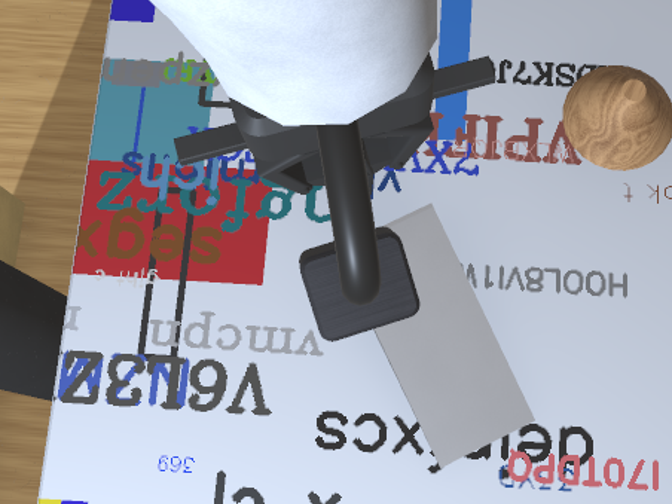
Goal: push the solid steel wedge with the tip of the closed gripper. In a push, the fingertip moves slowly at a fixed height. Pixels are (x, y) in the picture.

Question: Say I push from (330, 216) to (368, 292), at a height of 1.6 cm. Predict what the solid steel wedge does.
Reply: It slides, and turns counterclockwise by about 15° (seen from above).
